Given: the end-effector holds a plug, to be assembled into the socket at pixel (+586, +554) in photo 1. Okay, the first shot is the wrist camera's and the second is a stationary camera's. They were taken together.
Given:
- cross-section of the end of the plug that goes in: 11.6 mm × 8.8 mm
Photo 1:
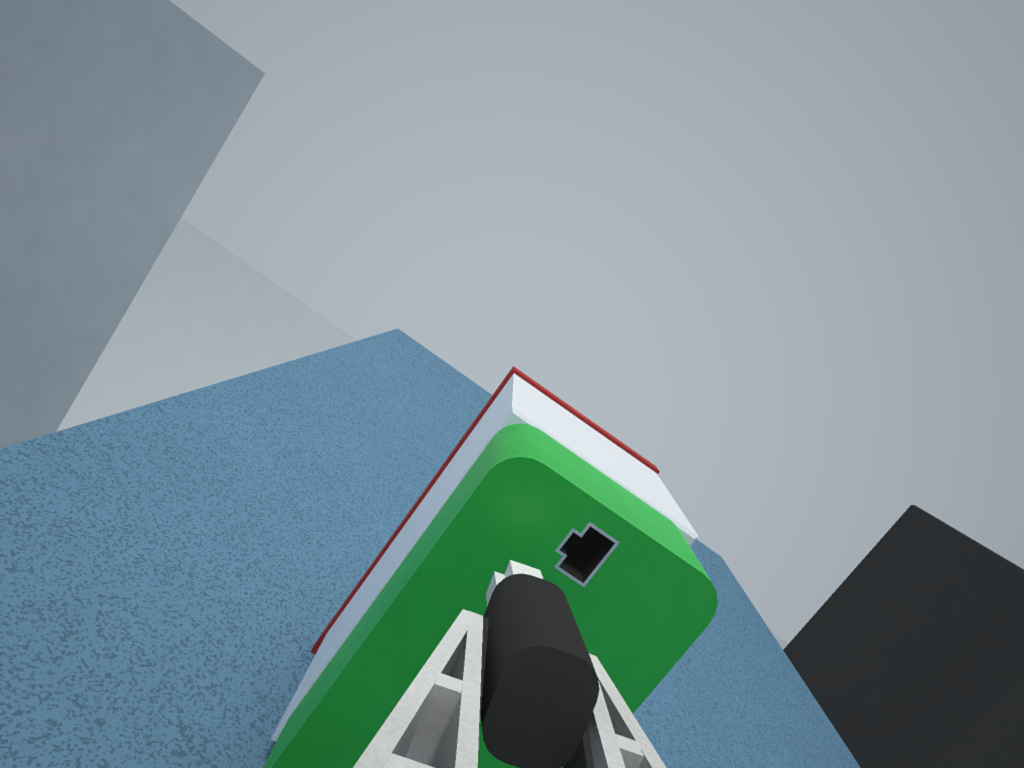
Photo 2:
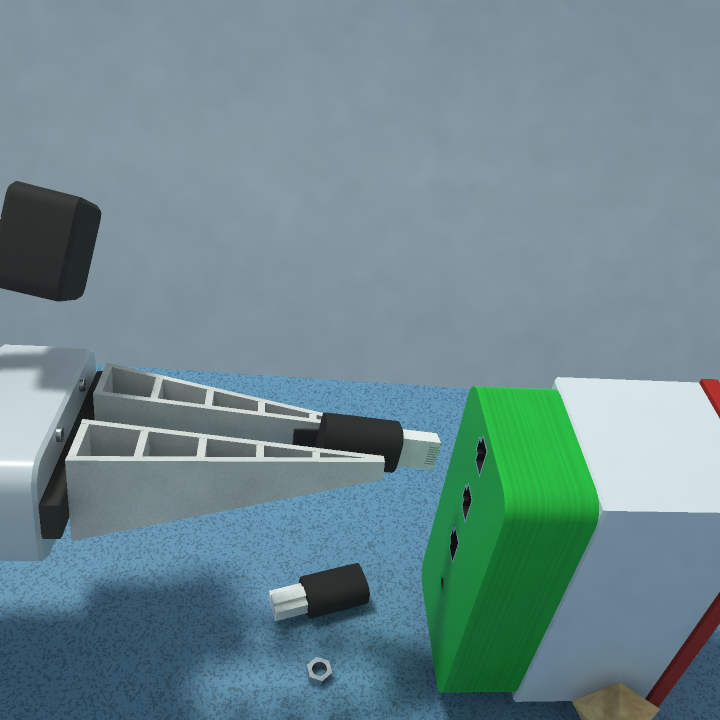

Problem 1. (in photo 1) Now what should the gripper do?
Swing the plug's tail end 6° left and 5° farther from the camera, pivoting on its tip. Roll it 15° clockwise, as seen from its tail end. Shift the plug 16.1 mm right. Then guide it straight in.

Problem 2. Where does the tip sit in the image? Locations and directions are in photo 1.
(515, 590)

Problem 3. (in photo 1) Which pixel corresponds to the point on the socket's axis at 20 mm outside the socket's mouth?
(597, 599)

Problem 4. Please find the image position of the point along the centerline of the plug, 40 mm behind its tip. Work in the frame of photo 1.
(538, 697)

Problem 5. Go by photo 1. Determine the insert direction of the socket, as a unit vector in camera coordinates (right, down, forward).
[0.02, -0.19, 0.98]

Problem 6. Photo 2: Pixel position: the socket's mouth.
(481, 456)

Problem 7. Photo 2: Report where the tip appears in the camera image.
(435, 451)

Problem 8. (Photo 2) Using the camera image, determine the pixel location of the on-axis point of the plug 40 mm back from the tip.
(329, 439)

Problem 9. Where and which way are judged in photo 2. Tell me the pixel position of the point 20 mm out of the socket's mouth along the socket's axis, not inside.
(425, 454)

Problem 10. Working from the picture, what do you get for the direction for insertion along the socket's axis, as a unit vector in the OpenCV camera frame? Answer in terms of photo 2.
[0.99, 0.04, 0.13]

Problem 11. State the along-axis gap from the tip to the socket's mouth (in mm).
12.8 mm

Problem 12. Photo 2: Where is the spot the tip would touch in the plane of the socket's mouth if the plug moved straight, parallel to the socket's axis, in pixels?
(469, 452)

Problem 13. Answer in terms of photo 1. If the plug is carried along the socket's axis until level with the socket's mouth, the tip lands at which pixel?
(515, 562)
